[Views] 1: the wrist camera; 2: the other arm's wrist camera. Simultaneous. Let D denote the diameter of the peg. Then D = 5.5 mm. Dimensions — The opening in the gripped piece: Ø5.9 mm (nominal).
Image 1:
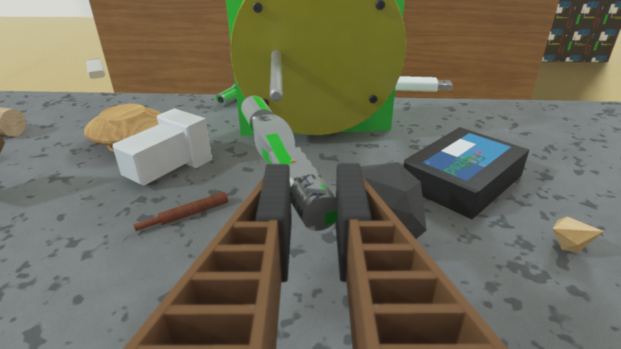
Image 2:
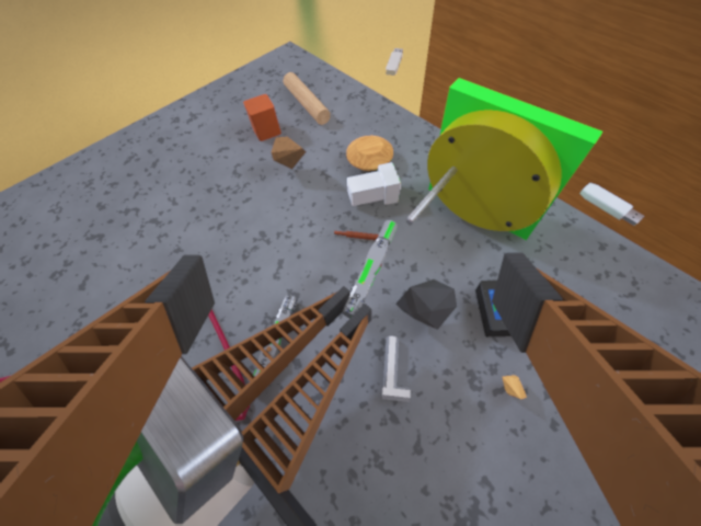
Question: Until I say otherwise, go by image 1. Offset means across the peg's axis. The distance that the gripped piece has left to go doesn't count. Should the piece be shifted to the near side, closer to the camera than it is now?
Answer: Yes
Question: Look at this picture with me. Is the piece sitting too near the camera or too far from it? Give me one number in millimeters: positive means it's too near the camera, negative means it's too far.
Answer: -2.3 mm
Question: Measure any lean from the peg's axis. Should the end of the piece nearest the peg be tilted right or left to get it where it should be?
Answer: right
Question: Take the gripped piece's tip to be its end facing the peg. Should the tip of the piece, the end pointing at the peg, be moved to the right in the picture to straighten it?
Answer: Yes
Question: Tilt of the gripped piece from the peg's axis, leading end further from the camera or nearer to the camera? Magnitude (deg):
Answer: further, 3 deg
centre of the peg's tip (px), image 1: (276, 95)
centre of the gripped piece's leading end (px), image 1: (253, 107)
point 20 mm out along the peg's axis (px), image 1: (276, 114)
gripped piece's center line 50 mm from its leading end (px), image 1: (289, 163)
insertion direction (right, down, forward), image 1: [-0.07, -0.52, 0.85]
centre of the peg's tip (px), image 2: (408, 221)
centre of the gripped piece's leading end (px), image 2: (391, 224)
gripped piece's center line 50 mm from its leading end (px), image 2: (365, 279)
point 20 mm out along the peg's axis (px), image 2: (393, 239)
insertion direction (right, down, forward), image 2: [0.63, -0.69, 0.36]
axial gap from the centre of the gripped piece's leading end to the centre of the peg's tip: 9.3 mm
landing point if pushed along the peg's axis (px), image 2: (398, 216)
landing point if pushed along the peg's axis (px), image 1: (254, 99)
